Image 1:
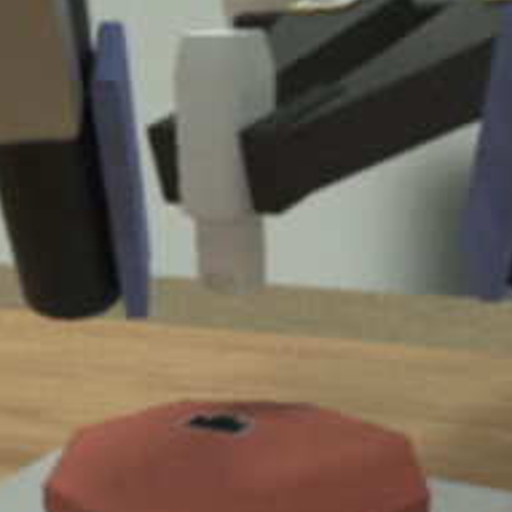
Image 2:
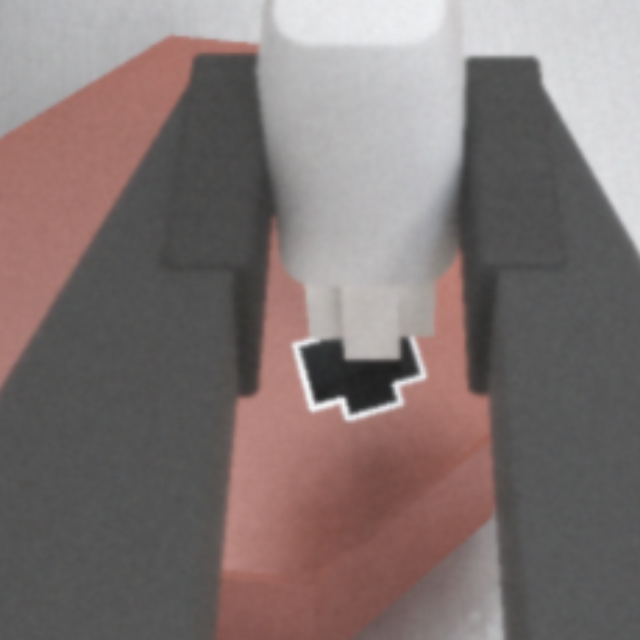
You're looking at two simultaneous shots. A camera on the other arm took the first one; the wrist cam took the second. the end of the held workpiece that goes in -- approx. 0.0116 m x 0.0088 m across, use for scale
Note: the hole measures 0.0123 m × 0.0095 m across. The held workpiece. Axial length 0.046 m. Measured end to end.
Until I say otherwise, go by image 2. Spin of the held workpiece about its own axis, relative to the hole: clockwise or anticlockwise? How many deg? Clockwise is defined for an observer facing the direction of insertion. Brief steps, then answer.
Across its lower end, its midline runs from [311, 309] to [433, 307]
Matched to the hole, that would run from [313, 324] to [431, 292]
So it's rolled about 16° clockwise
=> 16° clockwise
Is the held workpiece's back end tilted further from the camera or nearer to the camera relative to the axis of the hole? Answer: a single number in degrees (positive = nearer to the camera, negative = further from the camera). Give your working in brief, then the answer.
Lower end at [372, 308]
30 mm back along its center line: [365, 116]
If it were straight, that would be at [376, 145]
The difference has a component of 30.0 px further from the camera
At about 10.6 px/mm, that's 30.0 / 10.6 = 2.8 mm
Its back end leans asin(2.8 / 30) = 5° that way, so its lower end points nearer to the camera
=> -5
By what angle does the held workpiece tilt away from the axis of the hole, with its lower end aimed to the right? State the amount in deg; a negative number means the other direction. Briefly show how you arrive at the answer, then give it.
Lower end at [372, 308]
30 mm back along its center line: [365, 116]
If it were straight, that would be at [376, 145]
The difference has a component of 11.7 px to the left
At about 12.4 px/mm, that's 11.7 / 12.4 = 0.9 mm
Its back end leans asin(0.9 / 30) = 2° that way, so its lower end points to the right
=> 2
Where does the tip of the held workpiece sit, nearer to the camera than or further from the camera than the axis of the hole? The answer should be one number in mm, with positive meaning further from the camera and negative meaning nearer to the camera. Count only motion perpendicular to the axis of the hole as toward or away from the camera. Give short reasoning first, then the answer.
Image 2: lower end at [372, 308], hole at [359, 361]
Image 1: lower end at [231, 289], hole at [216, 424]
Let g be the gap along the axis, d the offset away from image 2's camera, and s the offset to the right in image 2
s ≈ 1.3 mm
In image 2 it looks 4.9 mm out along the axis: 0.4 g + 0.92 d - 0.01 s = 4.9
In image 1 it looks 26.1 mm out along the axis: 0.94 g - 0.25 d + 0.23 s = 26.1
Solving: g = 25.9 mm, d = -5.9 mm
=> -5.9
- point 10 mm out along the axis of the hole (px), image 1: [216, 376]
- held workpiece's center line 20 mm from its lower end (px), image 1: [228, 184]
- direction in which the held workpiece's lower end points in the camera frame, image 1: [0.03, 0.90, 0.43]
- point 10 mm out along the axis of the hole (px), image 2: [359, 322]
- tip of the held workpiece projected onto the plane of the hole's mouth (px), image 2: [370, 412]
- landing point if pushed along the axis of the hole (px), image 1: [231, 415]
